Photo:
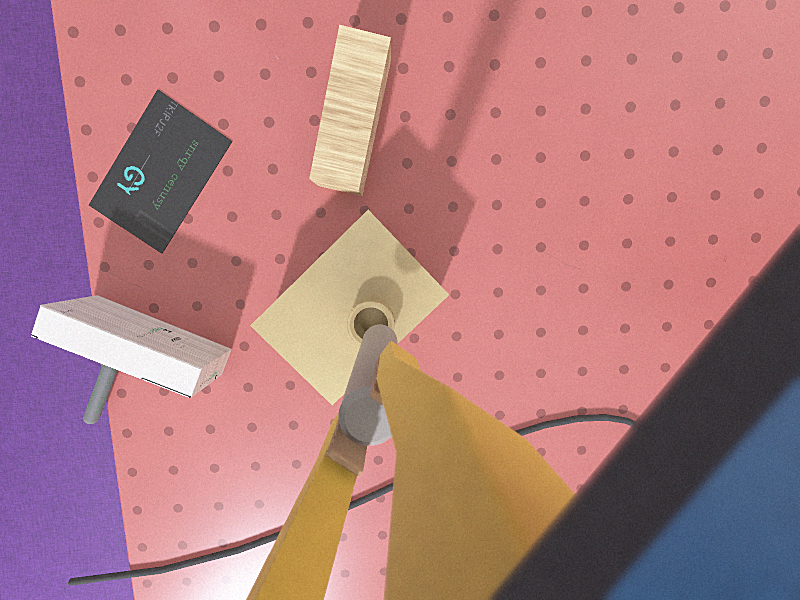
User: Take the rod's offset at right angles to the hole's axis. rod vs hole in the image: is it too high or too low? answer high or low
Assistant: low

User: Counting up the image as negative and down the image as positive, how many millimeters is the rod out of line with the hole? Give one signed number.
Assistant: +4 mm

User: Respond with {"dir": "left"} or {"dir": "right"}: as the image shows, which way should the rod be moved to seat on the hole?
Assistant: {"dir": "left"}
